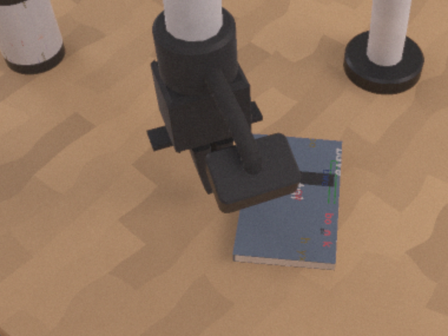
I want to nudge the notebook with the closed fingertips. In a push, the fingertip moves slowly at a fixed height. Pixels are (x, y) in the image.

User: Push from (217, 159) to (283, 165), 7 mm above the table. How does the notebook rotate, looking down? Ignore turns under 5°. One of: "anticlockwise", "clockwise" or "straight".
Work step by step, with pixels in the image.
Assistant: In the image, it goes mostly right.
The center of mass is at (291, 197).
The push's line passes above the center of mass.
Pushing right, above the center of mass, turns it clockwise.
Answer: clockwise
